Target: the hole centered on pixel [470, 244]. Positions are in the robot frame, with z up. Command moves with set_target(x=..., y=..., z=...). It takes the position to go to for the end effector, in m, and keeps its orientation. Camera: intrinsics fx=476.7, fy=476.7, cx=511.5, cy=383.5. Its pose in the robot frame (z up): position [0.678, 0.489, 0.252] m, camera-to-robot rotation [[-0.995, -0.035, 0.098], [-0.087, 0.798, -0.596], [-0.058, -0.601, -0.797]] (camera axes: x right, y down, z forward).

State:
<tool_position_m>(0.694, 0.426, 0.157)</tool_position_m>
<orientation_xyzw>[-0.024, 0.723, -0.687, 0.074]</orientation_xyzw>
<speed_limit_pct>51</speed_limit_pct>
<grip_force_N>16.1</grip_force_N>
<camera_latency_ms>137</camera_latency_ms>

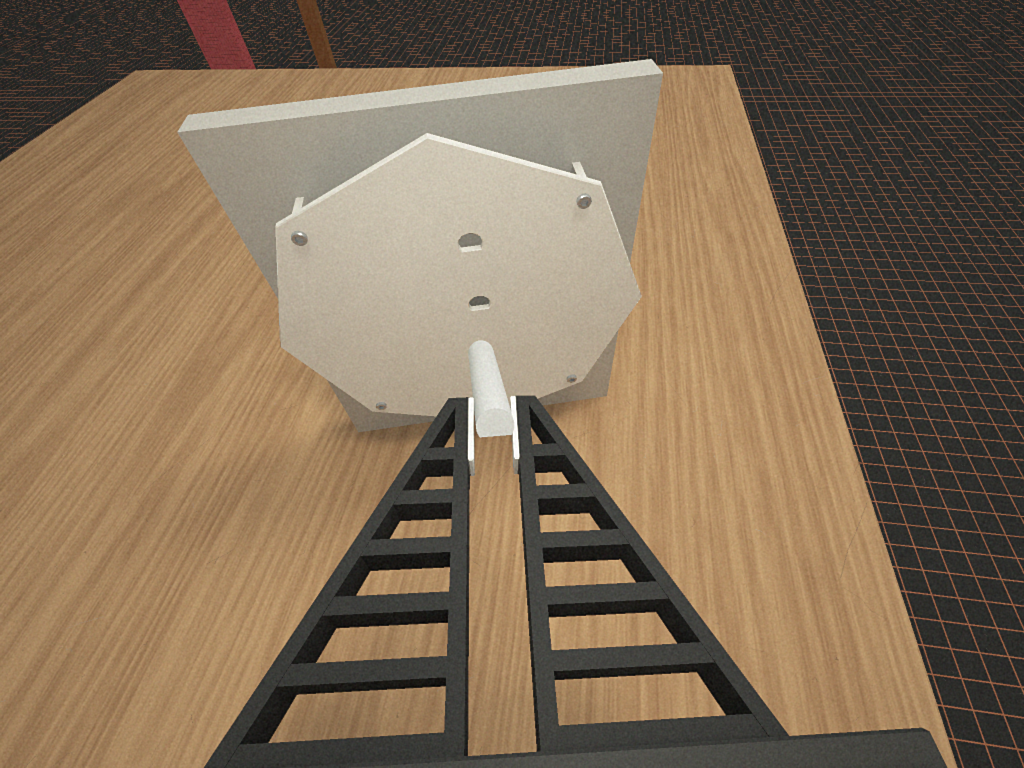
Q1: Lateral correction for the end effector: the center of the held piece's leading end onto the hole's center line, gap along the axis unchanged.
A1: set_target(x=0.692, y=0.426, z=0.168)
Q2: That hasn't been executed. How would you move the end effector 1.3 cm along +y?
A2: set_target(x=0.694, y=0.439, z=0.157)
